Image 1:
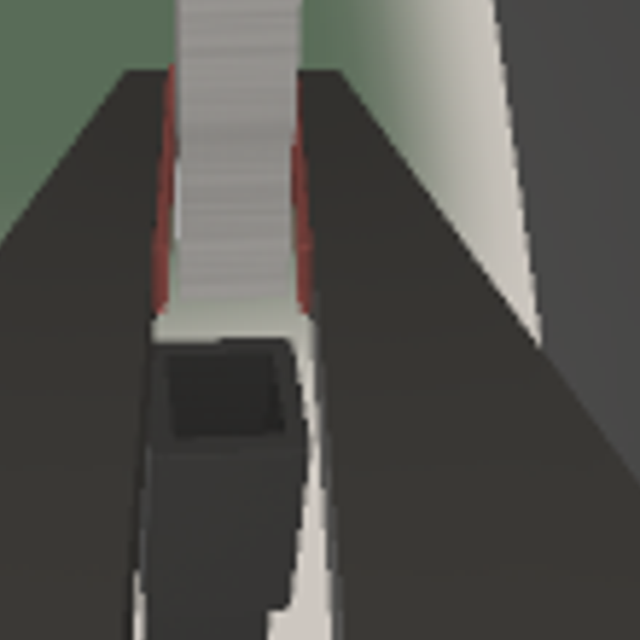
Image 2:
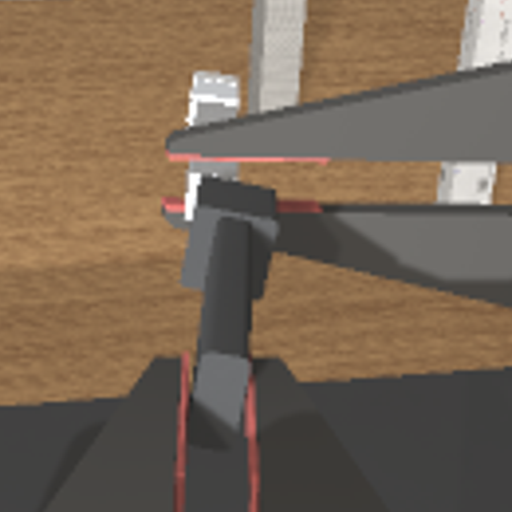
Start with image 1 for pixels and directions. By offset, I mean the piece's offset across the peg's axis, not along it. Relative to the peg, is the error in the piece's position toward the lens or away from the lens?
Toward the lens

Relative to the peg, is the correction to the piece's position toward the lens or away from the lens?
Away from the lens

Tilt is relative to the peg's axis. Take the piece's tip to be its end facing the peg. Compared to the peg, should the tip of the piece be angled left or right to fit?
Left.

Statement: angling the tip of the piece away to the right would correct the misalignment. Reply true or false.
false
